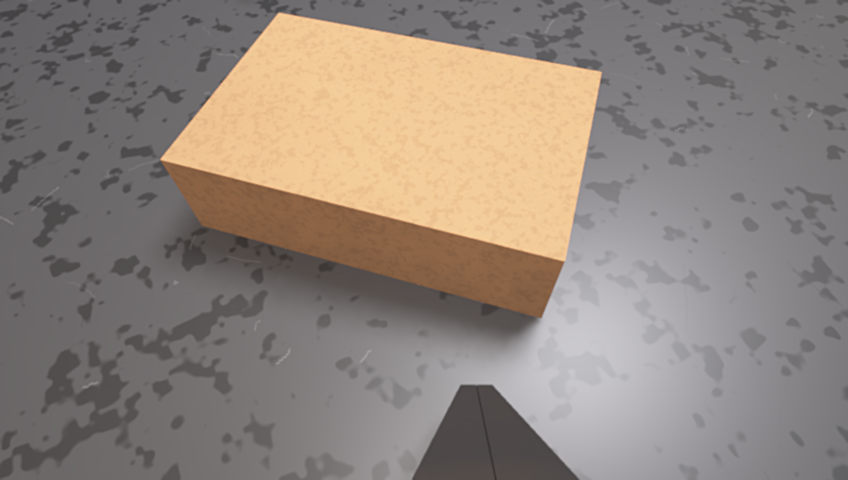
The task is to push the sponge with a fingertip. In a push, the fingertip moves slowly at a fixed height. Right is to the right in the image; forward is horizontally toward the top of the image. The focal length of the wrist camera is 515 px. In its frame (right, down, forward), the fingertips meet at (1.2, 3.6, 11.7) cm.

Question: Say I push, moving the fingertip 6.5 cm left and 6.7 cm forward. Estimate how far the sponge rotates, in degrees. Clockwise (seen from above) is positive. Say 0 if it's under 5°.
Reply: 14
